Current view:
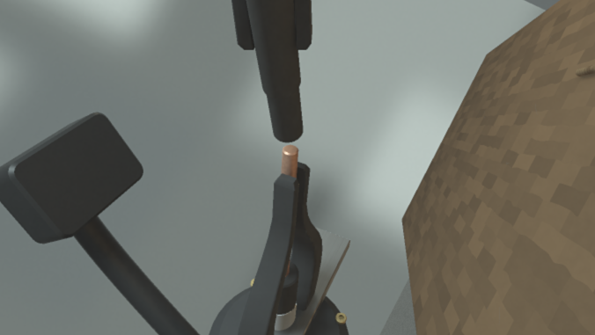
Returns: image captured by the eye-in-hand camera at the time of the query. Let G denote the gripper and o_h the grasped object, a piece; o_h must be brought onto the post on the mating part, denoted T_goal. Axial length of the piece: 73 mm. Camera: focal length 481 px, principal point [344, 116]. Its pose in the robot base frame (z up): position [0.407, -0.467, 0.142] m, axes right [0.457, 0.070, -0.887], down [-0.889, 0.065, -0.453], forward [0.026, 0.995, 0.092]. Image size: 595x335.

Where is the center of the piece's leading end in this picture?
[288, 131]

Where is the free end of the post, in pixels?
[290, 148]

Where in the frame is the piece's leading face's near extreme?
[288, 143]

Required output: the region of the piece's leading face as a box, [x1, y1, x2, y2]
[273, 119, 303, 143]

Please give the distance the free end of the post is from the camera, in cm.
15.2 cm

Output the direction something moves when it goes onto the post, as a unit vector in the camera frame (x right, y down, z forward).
[-0.11, 0.82, 0.56]

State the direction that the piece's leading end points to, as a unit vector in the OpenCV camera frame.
[-0.01, 0.62, 0.78]

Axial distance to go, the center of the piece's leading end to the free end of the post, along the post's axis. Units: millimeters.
7 mm

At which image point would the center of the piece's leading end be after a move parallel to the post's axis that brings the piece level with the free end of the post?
[287, 149]

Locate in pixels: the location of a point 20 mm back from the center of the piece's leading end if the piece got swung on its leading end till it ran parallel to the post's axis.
[291, 73]

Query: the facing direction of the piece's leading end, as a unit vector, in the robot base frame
[-0.54, 0.82, -0.20]

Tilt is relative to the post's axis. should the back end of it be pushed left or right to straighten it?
right

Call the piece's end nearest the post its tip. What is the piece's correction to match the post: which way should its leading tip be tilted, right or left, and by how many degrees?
Left, 7 degrees

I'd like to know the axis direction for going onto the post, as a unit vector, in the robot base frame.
[-0.77, 0.60, -0.22]

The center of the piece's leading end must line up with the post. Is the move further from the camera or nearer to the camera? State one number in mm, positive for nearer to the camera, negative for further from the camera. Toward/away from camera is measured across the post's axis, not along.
0

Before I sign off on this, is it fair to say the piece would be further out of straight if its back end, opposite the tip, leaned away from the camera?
No

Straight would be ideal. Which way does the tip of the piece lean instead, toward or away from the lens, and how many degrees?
Away from the lens, 17°

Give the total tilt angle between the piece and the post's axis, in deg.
18°
